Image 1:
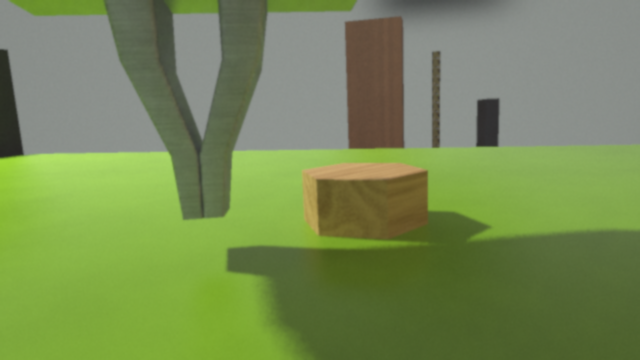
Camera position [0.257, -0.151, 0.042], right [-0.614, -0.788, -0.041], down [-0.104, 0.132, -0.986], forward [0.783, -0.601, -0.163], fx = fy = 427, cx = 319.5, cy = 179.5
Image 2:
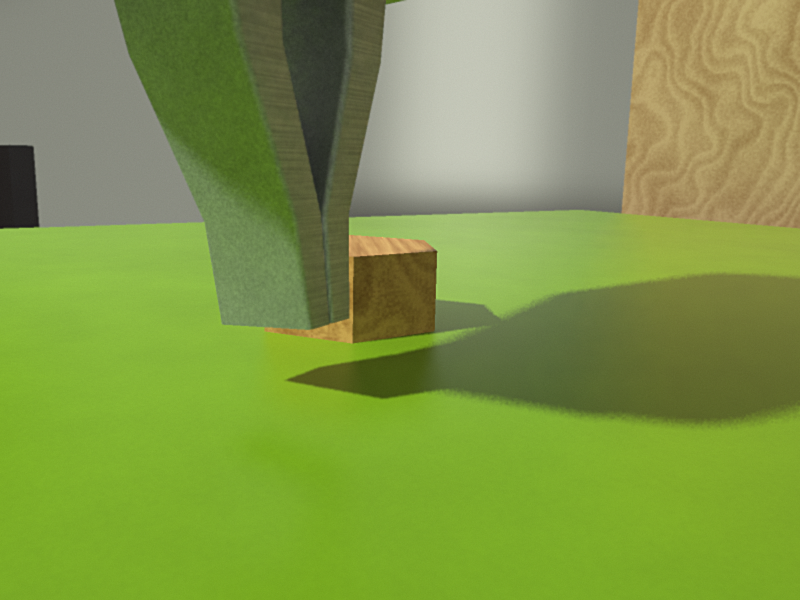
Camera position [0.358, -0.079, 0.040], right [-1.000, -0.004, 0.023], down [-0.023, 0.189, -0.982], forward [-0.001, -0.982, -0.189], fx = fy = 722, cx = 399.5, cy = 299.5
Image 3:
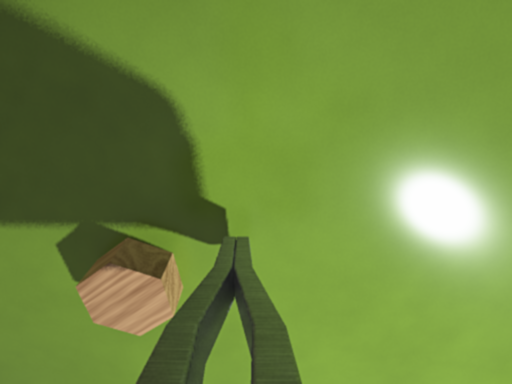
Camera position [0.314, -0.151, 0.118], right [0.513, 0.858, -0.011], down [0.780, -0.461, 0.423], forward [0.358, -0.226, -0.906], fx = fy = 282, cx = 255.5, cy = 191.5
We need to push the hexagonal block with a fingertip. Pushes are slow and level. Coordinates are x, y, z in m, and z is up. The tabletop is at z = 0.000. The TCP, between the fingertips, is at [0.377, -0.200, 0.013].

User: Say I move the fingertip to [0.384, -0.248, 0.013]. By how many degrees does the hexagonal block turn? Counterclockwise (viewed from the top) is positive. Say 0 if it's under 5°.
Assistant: -16

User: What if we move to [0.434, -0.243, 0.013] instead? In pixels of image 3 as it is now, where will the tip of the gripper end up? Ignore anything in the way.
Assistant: [226, 355]
